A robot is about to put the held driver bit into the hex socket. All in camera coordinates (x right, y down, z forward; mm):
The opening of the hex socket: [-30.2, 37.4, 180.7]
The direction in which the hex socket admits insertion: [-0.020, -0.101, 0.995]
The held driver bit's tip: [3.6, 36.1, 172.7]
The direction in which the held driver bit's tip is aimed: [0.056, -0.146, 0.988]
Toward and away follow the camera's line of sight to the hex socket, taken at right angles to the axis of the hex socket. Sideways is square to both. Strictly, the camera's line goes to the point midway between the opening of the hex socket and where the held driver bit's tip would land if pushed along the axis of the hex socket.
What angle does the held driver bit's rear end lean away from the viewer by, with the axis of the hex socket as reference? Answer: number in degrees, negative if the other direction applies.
3
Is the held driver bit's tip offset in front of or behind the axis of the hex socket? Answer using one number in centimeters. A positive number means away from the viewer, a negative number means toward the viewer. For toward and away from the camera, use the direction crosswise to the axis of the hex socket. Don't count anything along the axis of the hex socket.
-0.8
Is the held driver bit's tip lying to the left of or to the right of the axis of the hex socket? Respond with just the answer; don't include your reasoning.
Right
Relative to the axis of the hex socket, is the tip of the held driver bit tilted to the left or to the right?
Right
